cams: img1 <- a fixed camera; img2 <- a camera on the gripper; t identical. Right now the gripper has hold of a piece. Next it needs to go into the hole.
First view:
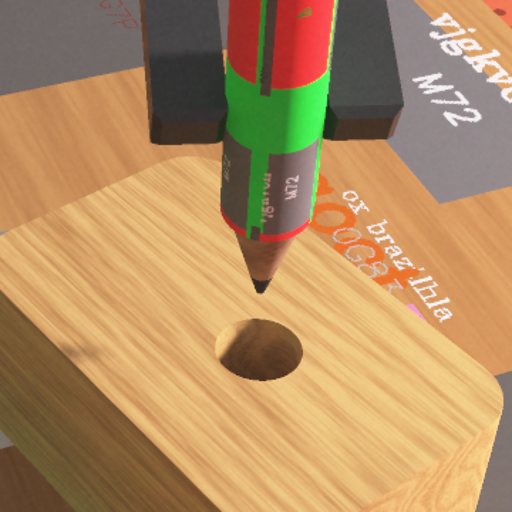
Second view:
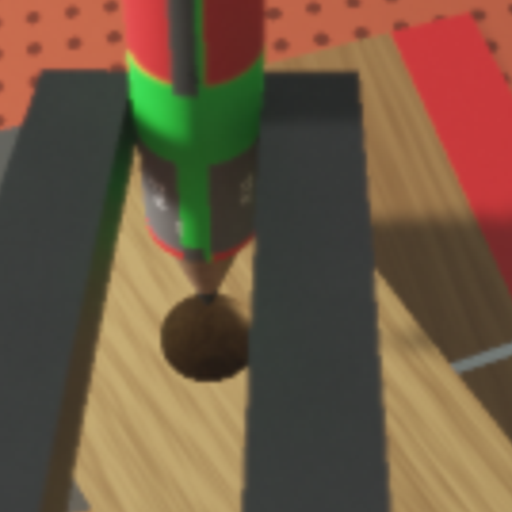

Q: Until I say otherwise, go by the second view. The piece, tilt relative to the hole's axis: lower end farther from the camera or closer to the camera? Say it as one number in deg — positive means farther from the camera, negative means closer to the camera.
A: -7
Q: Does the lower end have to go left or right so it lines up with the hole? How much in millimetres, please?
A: Left, 0.9 mm
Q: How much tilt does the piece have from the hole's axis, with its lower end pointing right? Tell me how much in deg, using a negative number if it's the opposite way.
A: -4
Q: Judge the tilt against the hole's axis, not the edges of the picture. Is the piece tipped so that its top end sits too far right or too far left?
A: right
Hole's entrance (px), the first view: [259, 349]
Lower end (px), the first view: [260, 290]
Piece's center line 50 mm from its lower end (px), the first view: [275, 99]
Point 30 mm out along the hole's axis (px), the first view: [270, 234]
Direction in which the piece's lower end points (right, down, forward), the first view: [0.00, 0.64, 0.76]
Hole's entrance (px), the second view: [209, 336]
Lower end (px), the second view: [207, 300]
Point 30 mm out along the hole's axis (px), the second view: [194, 262]
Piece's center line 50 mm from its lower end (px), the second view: [198, 93]
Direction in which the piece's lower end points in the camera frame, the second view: [-0.04, 0.74, 0.67]
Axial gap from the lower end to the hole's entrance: 15.9 mm
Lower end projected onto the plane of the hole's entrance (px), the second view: [214, 336]
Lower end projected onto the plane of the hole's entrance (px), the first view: [254, 349]
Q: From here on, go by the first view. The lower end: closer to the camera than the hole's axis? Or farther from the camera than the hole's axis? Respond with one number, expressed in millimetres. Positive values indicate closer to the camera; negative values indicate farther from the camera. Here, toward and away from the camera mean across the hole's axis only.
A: +0.2
